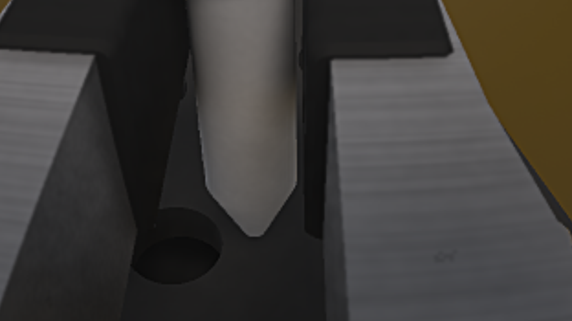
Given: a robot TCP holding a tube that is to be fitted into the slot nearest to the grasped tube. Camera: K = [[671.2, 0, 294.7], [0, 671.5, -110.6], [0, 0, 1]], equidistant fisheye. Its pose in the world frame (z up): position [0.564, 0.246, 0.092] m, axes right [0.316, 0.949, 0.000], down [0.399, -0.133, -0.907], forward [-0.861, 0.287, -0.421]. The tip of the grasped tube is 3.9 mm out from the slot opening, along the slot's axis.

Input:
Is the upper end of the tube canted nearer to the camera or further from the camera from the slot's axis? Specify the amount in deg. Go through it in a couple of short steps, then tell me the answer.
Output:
Leading end at (254, 229)
20 mm back along its center line: (245, 87)
If it were straight, that would be at (246, 98)
The difference has a component of 11.2 px further from the camera
At about 7.37 px/mm, that's 11.2 / 7.37 = 1.5 mm
Its upper end leans asin(1.5 / 20) = 4° that way, so its leading end points nearer to the camera
So: 4° further

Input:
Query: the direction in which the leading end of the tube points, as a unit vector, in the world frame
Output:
[0.07, -0.02, -1.00]

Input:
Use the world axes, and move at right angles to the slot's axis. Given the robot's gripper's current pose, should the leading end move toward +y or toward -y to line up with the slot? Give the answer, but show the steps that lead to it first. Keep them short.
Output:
Move to the right ≈ -9.3 mm, along [0.12, 0.99, 0.00]
Move further from the camera ≈ 2.0 mm, along [-0.99, 0.12, 0.00]
y: -9.3 × 0.99 + 2.0 × 0.12 = -9.0 mm
So: -y

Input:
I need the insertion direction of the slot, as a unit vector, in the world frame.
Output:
[0.00, 0.00, -1.00]

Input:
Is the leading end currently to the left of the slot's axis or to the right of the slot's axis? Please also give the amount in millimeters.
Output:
9.3 mm right

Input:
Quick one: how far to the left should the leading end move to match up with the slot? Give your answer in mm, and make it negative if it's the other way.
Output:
9.3

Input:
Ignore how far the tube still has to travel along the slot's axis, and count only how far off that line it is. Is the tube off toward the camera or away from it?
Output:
toward

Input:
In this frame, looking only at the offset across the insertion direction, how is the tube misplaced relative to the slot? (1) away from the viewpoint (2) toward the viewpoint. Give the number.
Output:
2

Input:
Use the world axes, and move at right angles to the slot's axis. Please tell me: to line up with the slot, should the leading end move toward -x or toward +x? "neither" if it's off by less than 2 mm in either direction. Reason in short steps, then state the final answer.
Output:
Move to the right ≈ -9.3 mm, along [0.12, 0.99, 0.00]
Move further from the camera ≈ 2.0 mm, along [-0.99, 0.12, 0.00]
x: -9.3 × 0.12 + 2.0 × -0.99 = -3.1 mm
So: -x

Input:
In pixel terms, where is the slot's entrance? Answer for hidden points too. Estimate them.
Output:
(173, 244)

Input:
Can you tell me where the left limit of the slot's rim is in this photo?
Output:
(124, 248)

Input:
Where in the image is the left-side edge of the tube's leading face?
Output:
(244, 230)

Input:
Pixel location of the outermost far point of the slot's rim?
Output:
(169, 207)

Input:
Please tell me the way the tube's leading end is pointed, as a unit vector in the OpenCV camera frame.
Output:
[0.01, 0.94, 0.35]

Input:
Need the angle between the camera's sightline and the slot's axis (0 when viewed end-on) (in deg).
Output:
36

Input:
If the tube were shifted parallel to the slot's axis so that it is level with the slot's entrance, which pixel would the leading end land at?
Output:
(256, 248)

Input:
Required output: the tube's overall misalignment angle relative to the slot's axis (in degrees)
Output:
4
